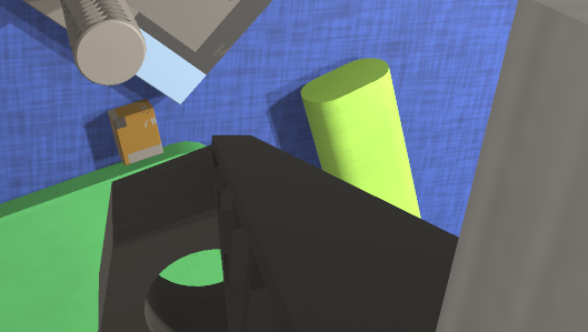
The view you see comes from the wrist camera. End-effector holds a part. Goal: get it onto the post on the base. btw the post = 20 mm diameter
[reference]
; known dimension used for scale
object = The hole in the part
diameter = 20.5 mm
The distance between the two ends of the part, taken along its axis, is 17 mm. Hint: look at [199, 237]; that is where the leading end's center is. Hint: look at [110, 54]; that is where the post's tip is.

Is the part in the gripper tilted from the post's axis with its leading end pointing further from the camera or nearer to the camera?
further
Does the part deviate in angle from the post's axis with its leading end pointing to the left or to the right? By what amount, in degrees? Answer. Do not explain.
right, 6 degrees
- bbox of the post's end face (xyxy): [76, 22, 144, 84]
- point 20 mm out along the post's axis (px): [123, 88]
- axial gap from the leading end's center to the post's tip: 75.2 mm
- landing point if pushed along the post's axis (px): [124, 53]
